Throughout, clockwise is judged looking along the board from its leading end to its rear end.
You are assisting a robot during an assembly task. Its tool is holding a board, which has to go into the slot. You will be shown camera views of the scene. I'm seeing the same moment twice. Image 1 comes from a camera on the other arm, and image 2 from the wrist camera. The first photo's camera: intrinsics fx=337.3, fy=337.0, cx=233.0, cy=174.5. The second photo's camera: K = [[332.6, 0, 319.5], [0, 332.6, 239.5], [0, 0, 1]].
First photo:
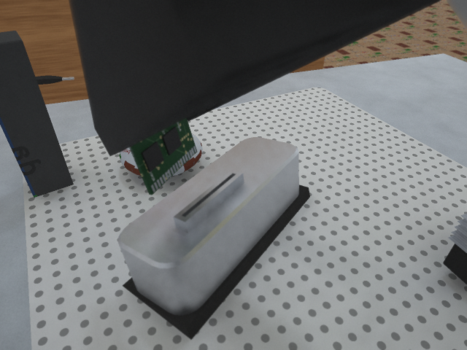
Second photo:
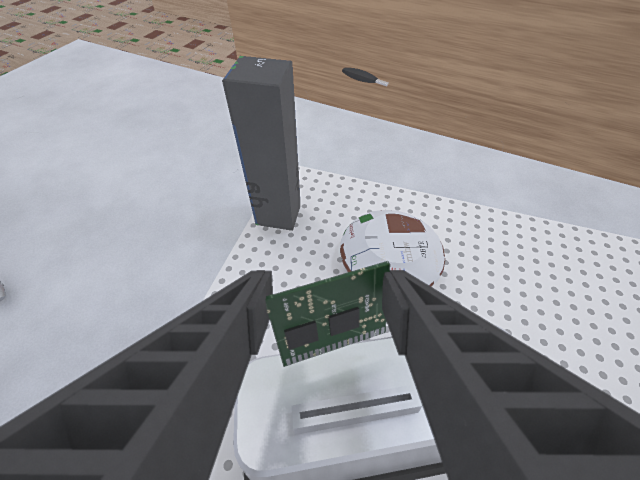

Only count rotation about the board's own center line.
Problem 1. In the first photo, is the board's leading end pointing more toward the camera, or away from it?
Away
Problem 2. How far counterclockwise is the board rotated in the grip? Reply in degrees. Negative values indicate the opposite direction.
-19
